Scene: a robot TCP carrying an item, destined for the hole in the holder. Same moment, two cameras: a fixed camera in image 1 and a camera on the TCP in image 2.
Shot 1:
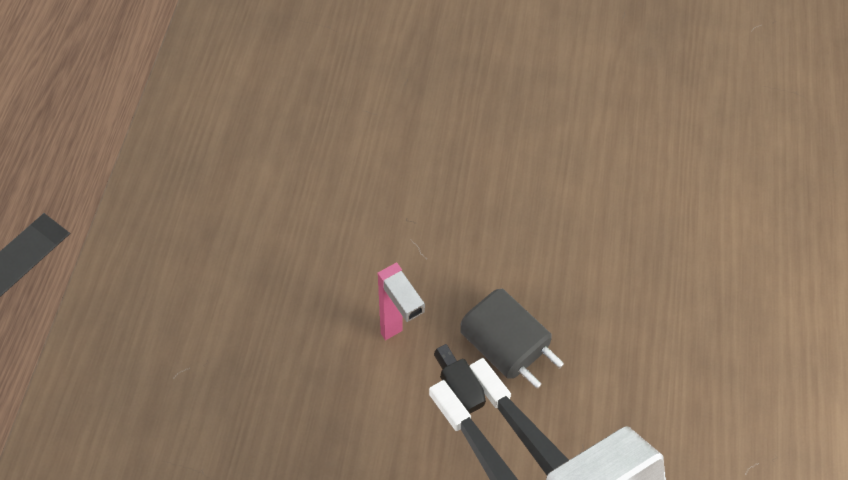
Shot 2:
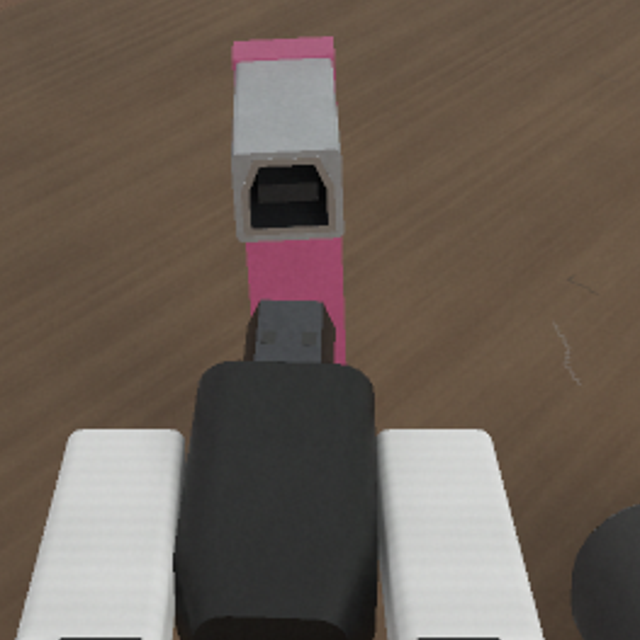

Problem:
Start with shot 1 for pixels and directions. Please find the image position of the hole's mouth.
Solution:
(415, 312)

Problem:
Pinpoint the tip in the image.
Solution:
(440, 348)

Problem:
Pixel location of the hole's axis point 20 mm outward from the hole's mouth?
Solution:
(435, 341)

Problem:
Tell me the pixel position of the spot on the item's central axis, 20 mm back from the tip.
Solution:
(459, 380)

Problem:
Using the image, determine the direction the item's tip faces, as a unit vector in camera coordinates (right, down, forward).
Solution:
[-0.49, -0.77, 0.40]

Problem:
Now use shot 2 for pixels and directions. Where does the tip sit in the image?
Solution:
(291, 331)

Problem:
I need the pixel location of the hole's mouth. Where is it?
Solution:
(288, 196)

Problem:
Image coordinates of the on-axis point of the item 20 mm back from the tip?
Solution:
(281, 486)

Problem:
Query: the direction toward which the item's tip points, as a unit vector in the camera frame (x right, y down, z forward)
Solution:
[0.04, -0.49, 0.87]

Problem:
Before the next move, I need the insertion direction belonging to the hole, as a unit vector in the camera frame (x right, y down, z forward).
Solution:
[-0.01, -0.46, 0.89]

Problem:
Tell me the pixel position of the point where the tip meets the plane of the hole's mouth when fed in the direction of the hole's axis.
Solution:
(288, 196)

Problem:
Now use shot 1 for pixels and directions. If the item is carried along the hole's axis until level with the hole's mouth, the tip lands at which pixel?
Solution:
(415, 312)

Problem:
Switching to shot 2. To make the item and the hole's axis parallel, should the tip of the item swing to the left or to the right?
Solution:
left

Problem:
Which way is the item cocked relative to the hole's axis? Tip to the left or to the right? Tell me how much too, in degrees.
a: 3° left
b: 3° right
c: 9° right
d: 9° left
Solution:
b

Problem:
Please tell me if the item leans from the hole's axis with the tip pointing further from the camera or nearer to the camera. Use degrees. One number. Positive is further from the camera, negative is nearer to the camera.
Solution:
-2

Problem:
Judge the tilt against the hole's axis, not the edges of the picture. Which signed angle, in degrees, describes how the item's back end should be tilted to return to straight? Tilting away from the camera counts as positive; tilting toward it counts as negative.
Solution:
-2°

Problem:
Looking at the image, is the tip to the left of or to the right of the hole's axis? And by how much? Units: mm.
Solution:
0 mm

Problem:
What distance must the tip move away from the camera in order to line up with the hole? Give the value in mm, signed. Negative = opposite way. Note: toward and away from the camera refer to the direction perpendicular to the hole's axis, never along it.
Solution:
0
